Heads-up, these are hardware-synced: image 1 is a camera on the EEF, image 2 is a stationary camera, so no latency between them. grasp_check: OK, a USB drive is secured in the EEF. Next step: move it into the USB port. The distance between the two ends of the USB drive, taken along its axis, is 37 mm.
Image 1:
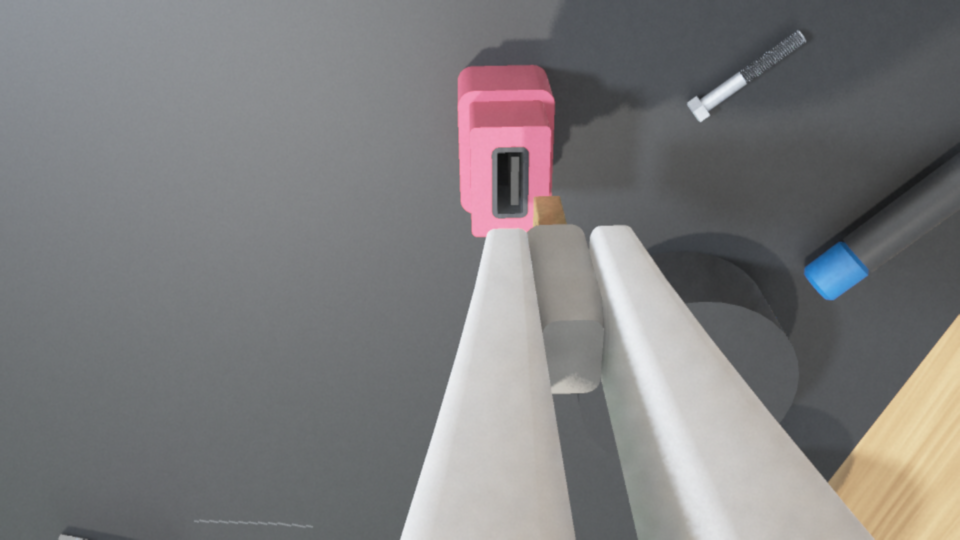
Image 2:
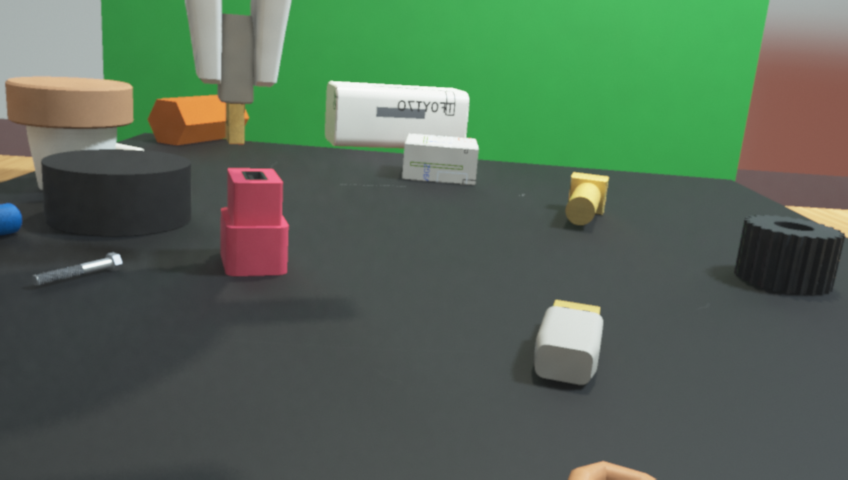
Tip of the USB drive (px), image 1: [545, 226]
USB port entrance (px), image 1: [510, 183]
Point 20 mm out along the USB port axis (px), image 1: [517, 238]
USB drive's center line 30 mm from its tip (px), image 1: [566, 328]
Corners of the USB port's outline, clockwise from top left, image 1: [496, 152], [523, 151], [523, 213], [497, 214]
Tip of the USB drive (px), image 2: [234, 141]
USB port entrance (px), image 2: [254, 175]
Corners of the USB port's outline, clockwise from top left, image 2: [244, 171], [259, 171], [265, 179], [248, 179]
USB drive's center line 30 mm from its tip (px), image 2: [235, 38]
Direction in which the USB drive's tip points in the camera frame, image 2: [-0.08, 0.96, 0.27]
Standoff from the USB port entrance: 9.7 mm
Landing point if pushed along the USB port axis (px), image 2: [234, 172]
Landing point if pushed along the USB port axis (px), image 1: [540, 200]

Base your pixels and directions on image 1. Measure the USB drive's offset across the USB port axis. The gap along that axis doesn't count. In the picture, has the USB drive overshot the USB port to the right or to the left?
It has overshot to the right.

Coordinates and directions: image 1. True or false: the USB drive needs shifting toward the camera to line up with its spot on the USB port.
True

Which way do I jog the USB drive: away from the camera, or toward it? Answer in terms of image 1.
toward

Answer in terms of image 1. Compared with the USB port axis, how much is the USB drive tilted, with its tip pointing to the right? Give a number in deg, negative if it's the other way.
0.0
